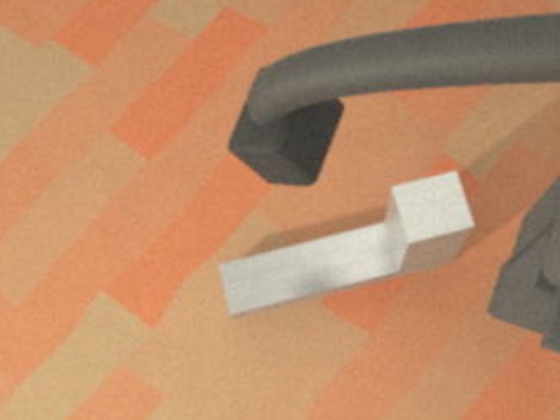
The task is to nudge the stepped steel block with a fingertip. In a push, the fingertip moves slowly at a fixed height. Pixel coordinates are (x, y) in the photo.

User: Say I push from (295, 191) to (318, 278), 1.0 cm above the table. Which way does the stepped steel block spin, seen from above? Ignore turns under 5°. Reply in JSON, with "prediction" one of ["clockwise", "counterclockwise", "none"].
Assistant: {"prediction": "counterclockwise"}
